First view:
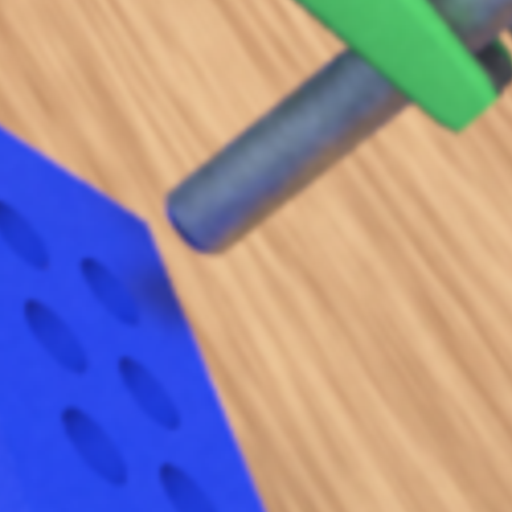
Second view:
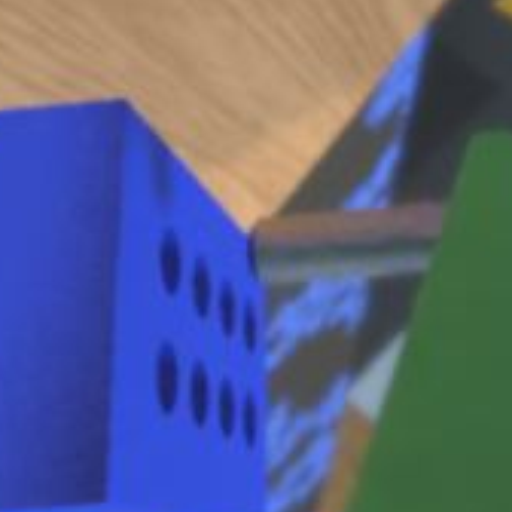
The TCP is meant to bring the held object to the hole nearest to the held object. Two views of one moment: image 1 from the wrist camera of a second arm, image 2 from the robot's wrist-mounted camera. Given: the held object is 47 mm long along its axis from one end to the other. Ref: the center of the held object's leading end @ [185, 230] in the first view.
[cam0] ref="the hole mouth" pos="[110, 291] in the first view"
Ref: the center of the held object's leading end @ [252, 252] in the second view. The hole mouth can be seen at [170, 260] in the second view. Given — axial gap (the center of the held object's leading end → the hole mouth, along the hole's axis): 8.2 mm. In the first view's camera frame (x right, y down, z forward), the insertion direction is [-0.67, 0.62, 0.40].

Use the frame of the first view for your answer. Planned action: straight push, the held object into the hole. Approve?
Yes. It's lined up and straight, so push it straight in.
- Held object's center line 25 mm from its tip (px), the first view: [429, 34]
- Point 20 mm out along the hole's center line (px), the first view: [298, 140]
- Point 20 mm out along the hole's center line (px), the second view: [370, 241]
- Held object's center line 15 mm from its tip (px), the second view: [402, 238]
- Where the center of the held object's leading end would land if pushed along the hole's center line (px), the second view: [170, 260]
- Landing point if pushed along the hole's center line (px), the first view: [110, 291]
